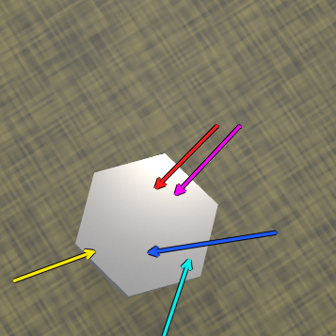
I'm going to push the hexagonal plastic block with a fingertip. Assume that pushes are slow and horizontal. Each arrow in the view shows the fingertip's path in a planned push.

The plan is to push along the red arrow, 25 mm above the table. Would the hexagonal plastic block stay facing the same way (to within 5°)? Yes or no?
No
